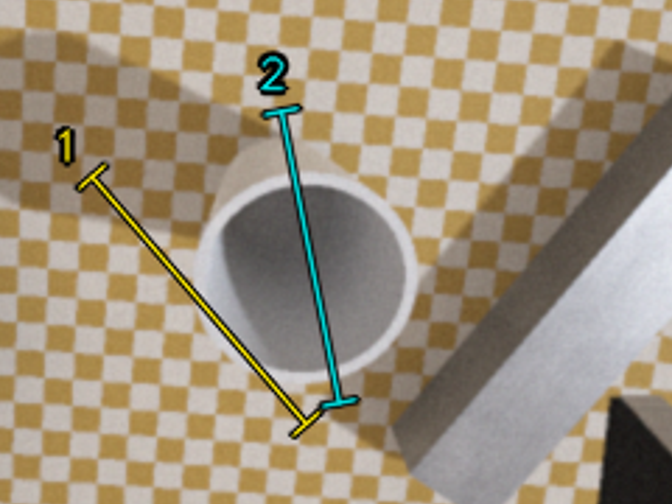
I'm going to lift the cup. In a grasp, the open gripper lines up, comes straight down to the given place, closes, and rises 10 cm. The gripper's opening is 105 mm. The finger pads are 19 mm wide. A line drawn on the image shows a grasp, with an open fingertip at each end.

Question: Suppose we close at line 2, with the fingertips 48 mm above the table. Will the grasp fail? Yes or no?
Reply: No
